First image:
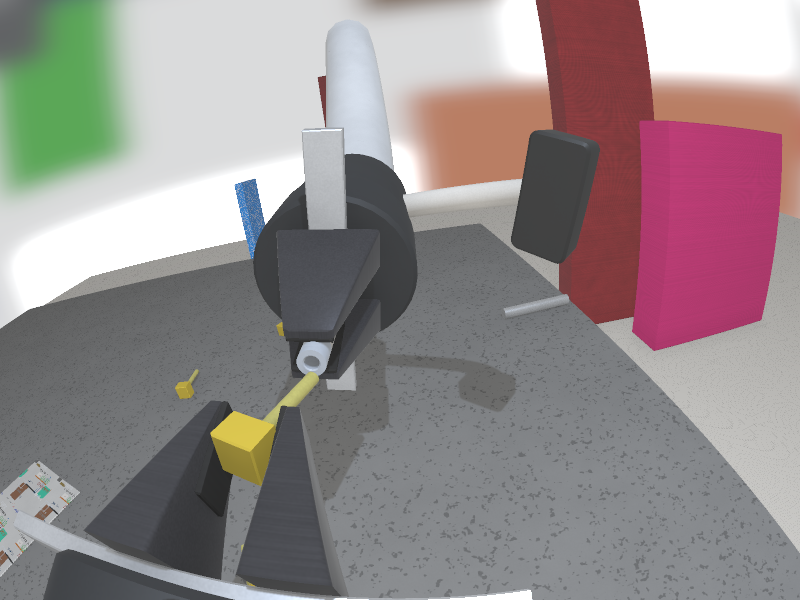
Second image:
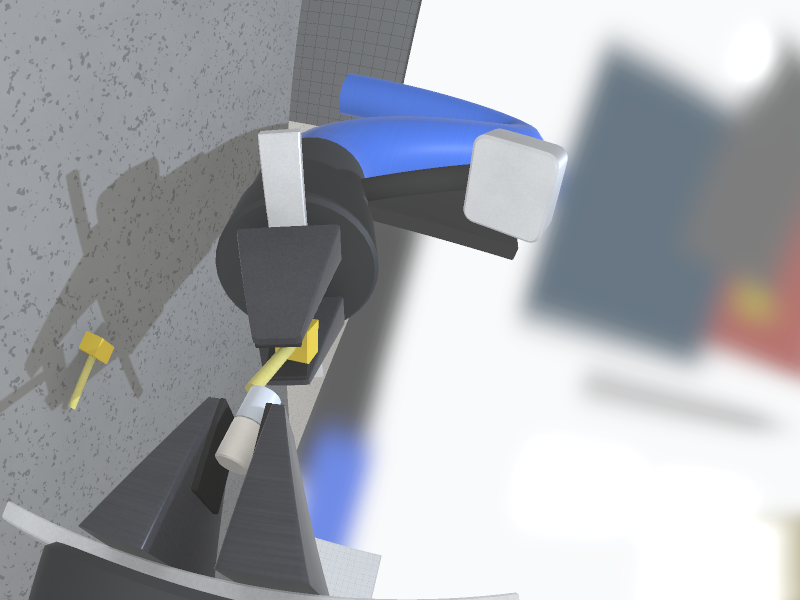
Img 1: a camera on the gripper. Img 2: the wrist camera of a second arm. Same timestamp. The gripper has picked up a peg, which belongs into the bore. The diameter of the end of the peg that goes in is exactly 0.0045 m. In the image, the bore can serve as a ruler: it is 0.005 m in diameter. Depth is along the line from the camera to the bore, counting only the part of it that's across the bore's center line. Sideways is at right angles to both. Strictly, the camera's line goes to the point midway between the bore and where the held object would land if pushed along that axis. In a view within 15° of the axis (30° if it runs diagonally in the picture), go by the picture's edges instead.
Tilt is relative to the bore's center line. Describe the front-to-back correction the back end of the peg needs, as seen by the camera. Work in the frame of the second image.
Leaning toward the camera
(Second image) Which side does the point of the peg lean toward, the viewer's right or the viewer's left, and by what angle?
The viewer's left, 8°
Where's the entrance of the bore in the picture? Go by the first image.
(311,363)
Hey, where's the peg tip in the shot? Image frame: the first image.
(312,377)
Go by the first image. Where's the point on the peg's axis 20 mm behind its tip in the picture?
(279,413)
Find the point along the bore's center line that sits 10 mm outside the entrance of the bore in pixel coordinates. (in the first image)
(305,380)
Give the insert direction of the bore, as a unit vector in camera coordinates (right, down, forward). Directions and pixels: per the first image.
[-0.01, -0.37, 0.93]
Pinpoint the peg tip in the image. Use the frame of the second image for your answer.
(251,389)
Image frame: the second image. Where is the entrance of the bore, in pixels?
(265,396)
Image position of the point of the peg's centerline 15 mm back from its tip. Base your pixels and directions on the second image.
(272,365)
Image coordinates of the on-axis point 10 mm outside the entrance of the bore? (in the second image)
(278,371)
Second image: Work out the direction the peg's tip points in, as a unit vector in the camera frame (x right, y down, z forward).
[-0.15, 0.34, -0.93]
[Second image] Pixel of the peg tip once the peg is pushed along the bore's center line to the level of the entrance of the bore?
(250,392)
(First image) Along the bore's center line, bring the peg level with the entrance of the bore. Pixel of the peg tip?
(313,376)
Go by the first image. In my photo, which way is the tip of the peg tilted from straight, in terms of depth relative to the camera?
Toward the camera
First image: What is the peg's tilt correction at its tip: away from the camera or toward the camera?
The tip needs 8° away from the camera.
